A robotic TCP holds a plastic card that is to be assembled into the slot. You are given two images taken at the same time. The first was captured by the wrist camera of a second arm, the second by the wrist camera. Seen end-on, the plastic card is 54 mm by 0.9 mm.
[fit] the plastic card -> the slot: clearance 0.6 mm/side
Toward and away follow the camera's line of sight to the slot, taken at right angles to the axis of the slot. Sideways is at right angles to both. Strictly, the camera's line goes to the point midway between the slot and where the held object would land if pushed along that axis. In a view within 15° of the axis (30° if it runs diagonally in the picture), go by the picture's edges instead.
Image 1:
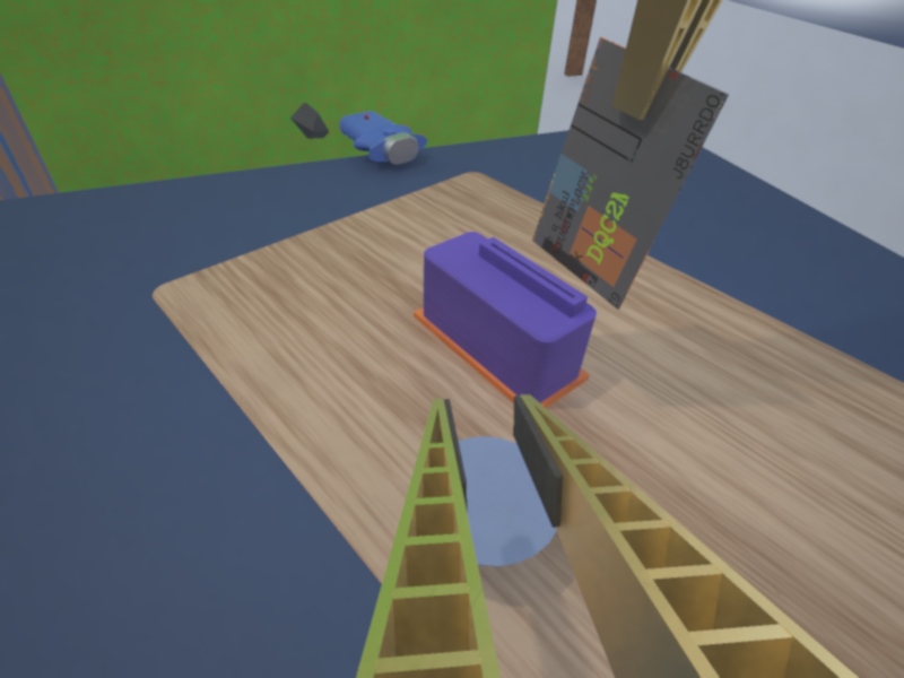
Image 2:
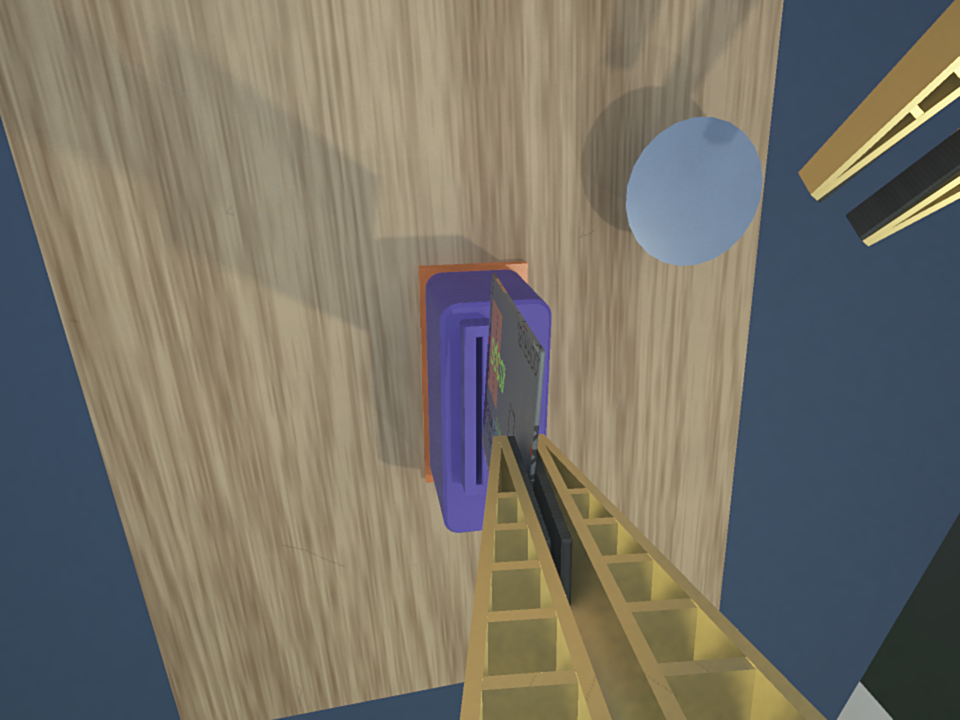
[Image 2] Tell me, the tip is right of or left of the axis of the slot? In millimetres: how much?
10.3 mm right
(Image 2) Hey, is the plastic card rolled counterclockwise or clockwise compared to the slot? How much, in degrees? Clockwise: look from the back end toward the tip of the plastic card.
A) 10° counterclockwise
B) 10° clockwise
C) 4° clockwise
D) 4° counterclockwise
C
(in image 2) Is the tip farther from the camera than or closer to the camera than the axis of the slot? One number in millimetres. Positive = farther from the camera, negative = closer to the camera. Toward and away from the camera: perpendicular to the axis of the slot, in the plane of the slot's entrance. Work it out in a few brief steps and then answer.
Image 2: tip at [488, 360], slot at [479, 414]
Image 1: tip at [572, 273], slot at [530, 268]
Let g be the gap along the axis, d the offset away from image 2's camera, and s the offset to the right in image 2
s ≈ 10.3 mm
In image 2 it looks -14.3 mm out along the axis: 0.48 g + 0.88 d - 0.04 s = -14.3
In image 1 it looks 0.6 mm out along the axis: 0.83 g + 0.14 d - 0.53 s = 0.6
Solving: g = 11.0 mm, d = -21.8 mm
=> -21.8
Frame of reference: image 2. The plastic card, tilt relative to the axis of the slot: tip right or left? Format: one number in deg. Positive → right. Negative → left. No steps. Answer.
+3
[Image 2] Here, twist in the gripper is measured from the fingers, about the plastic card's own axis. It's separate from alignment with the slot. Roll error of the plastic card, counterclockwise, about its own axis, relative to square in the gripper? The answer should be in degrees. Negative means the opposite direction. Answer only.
-4
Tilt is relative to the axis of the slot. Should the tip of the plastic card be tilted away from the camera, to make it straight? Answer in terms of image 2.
No
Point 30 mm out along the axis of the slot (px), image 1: [540, 211]
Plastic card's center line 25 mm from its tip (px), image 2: [496, 385]
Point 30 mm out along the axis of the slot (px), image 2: [498, 458]
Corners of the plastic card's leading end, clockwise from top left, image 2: [491, 277], [494, 278], [484, 436], [481, 436]
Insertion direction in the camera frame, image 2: [-0.19, -0.37, 0.91]
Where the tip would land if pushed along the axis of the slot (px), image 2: [481, 347]
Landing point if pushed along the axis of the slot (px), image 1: [568, 293]
